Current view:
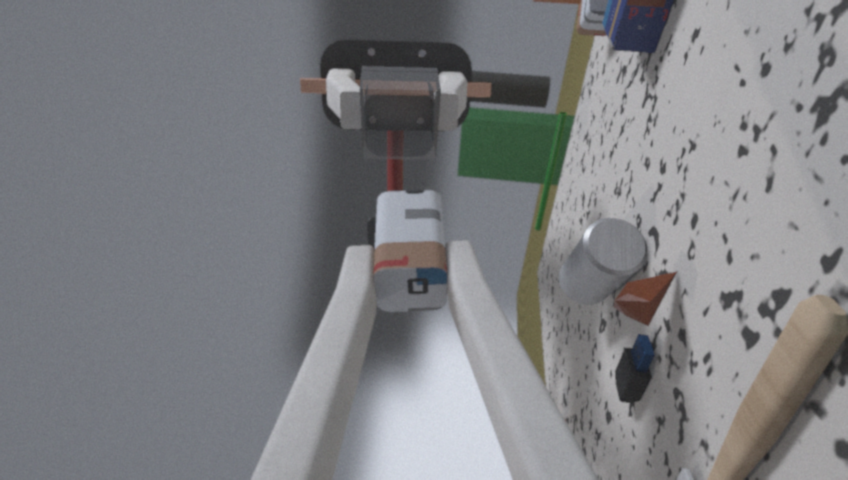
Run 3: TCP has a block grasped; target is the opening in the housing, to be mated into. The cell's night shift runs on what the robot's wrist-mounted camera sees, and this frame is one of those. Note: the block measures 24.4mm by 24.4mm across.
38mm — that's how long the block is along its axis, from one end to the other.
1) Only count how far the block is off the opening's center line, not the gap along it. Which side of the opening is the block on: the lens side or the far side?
the far side
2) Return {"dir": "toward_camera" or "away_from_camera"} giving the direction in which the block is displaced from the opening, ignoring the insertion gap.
{"dir": "away_from_camera"}
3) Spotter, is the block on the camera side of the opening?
No
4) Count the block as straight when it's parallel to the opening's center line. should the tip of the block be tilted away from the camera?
yes
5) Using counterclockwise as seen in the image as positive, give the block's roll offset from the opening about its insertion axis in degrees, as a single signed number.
4
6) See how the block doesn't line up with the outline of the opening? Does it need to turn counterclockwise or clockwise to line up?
clockwise
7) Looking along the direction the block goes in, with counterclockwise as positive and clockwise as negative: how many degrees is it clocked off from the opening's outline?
4°
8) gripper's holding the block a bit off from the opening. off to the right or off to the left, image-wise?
to the right
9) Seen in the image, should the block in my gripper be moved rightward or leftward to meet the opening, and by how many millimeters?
Leftward, 2.6 mm
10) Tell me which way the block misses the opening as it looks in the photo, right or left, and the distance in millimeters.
Right, 2.6 millimeters
